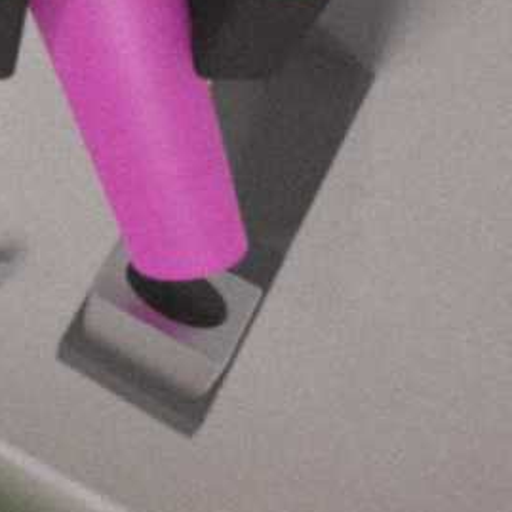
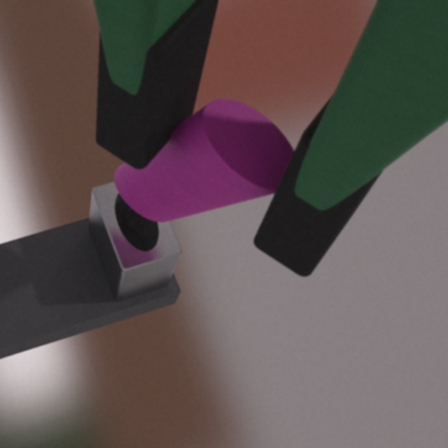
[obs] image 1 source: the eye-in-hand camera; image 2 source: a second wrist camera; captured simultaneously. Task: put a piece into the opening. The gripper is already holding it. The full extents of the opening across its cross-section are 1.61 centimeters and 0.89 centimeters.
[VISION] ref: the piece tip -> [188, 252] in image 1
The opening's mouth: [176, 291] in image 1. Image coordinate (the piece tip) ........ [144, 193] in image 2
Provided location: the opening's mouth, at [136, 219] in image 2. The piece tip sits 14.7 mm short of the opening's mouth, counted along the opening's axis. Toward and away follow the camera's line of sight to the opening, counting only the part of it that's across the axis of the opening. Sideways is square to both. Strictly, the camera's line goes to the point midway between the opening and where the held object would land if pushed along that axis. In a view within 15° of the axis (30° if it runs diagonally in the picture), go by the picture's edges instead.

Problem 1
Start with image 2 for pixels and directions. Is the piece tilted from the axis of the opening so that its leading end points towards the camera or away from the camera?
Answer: away
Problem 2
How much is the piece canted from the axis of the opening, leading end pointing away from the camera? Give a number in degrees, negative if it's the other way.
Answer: 18
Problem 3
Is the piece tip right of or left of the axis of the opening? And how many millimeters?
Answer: right, 0.4 mm
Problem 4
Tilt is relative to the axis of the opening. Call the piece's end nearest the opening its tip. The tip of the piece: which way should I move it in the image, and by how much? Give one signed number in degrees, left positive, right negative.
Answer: -12°
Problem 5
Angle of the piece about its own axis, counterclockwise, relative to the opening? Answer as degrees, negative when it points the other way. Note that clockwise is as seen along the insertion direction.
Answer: 33
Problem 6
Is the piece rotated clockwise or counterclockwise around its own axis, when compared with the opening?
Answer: counterclockwise
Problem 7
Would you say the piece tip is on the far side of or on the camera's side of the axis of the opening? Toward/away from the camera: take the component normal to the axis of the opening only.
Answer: camera's side
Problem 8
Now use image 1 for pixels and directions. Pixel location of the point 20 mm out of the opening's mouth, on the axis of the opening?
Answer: [201, 241]
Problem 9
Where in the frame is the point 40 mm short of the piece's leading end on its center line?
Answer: [127, 63]
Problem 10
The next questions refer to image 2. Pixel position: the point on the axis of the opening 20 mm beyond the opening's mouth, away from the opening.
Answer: [146, 178]
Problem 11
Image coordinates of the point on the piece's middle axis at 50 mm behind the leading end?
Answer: [228, 155]
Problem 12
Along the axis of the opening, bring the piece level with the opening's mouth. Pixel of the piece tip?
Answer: [137, 222]
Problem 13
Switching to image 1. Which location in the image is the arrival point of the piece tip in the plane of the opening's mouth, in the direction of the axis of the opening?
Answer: [171, 288]
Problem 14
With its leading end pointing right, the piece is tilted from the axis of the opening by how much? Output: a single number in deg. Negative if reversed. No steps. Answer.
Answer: 21
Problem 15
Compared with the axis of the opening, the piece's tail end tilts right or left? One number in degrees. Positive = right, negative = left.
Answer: -21
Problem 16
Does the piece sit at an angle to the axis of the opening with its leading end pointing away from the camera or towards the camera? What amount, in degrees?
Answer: 0 deg
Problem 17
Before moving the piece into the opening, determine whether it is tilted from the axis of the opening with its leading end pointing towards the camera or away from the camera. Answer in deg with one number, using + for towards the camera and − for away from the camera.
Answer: 0
